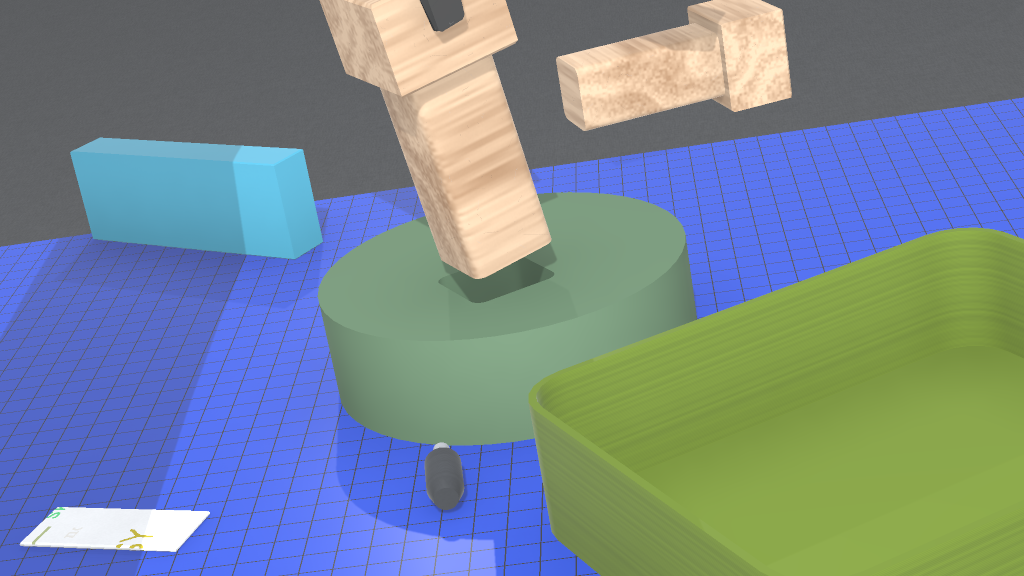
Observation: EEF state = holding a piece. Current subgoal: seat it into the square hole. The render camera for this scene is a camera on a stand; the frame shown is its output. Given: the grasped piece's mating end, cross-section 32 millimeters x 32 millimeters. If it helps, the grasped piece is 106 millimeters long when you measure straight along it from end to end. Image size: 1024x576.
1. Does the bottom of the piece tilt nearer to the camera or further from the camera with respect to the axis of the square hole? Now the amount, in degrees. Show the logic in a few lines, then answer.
Bottom at [495, 249]
50 mm back along its center line: [452, 121]
If it were straight, that would be at [471, 114]
The difference has a component of 2.5 px nearer to the camera
At about 0.85 px/mm, that's 2.5 / 0.85 = 2.9 mm
Its rear end leans asin(2.9 / 50) = 3° that way, so its bottom points further from the camera
Answer: Further, 3°

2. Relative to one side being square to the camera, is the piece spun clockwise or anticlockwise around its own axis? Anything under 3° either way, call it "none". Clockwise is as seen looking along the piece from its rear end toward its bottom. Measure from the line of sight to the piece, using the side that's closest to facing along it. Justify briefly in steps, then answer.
Across its bottom, its midline runs from [457, 269] to [533, 229]
Square to the camera, that would run from [452, 263] to [538, 234]
So it's rolled about 21° anticlockwise
Answer: Anticlockwise

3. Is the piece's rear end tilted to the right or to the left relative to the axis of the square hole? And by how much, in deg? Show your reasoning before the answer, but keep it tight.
Bottom at [495, 249]
50 mm back along its center line: [452, 121]
If it were straight, that would be at [471, 114]
The difference has a component of 20.0 px to the left
At about 2.94 px/mm, that's 20.0 / 2.94 = 6.8 mm
Its rear end leans asin(6.8 / 50) = 8° that way, so its bottom points to the right
Answer: Left, 8°

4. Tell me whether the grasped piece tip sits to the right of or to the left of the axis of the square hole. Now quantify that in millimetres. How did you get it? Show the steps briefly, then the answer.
Bottom at [495, 249], square hole at [495, 277]
Gap along the axis ≈ 9.9 mm
Pushed straight in, it lands at [500, 274]
Its miss has a component of 5.0 px to the right
Scale that way ≈ 2.83 px/mm
Offset = 5.0 / 2.83 = 1.8 mm
Answer: Right, 1.8 mm
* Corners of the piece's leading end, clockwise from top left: [437, 258], [512, 218], [555, 240], [478, 281]
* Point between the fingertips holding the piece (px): [415, 13]
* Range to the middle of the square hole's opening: 66.0 cm
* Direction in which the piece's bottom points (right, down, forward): [0.29, 0.85, 0.43]
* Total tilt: 9°
